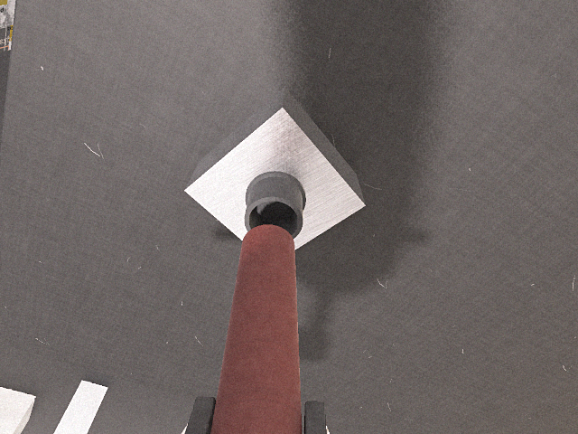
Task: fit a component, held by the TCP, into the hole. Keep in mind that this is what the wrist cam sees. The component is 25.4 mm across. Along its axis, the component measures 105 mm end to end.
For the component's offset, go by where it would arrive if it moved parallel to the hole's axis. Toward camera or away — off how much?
2.5 mm away from the camera.
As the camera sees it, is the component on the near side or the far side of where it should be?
the far side
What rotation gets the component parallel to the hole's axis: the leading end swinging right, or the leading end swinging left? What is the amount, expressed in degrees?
Right, 2°
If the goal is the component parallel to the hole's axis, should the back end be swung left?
Yes
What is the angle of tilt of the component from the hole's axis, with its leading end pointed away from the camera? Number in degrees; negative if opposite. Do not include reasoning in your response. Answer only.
1
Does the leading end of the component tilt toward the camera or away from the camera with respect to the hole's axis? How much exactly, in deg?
Away, 1°
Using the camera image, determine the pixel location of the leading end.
[268, 246]
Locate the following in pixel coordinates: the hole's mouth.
[273, 221]
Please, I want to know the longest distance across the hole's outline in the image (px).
49 px
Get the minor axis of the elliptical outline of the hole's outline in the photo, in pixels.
40 px
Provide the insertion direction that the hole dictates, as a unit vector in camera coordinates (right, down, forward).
[0.02, -0.57, 0.82]
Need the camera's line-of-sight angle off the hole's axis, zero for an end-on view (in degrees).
36°
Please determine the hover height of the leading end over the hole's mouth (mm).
16.7 mm
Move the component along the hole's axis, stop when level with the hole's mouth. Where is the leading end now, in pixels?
[270, 225]
